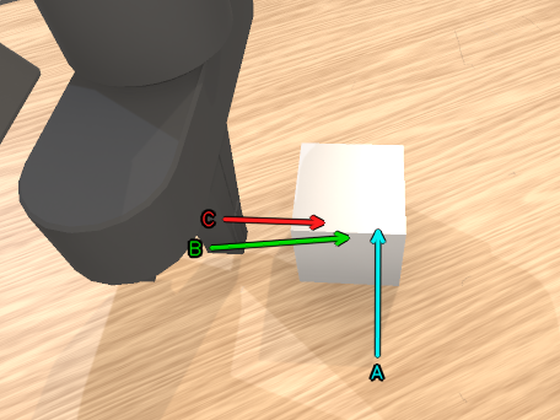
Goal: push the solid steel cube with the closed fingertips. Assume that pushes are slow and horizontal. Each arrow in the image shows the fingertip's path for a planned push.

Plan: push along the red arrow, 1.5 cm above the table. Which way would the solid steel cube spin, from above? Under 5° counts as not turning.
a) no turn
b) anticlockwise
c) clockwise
a

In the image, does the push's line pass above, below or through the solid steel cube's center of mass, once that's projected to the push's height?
Through it

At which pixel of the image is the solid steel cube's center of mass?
[350, 214]

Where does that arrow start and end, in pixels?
From [224, 219] to [322, 222]
